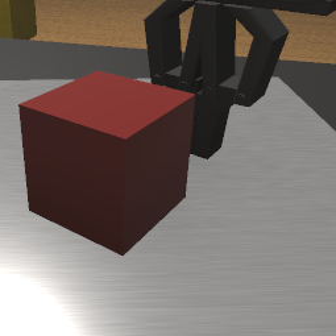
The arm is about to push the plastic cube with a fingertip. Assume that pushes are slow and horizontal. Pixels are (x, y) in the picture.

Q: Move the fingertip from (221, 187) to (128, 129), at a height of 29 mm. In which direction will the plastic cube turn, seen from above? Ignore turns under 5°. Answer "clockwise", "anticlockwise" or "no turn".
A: anticlockwise
